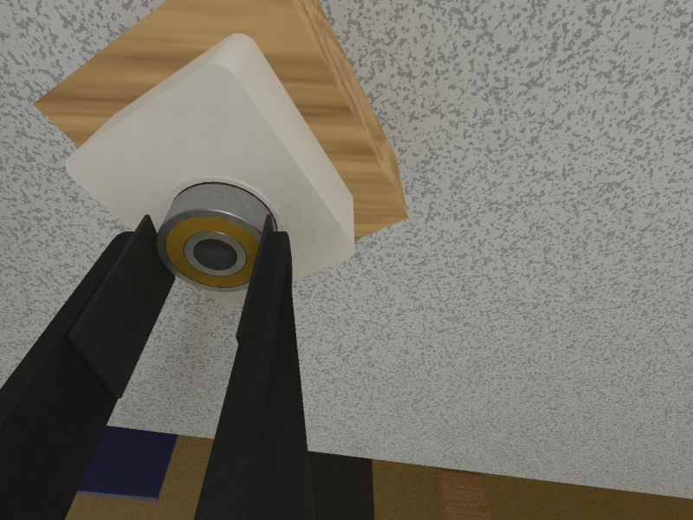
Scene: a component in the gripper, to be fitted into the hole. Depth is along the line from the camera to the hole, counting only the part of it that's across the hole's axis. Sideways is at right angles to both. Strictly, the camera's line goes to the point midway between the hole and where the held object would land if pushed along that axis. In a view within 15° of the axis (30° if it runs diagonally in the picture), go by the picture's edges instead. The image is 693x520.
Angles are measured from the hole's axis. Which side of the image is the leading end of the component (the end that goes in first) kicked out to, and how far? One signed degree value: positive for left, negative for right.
2.0°

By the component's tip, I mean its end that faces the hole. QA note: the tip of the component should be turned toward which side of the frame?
Right
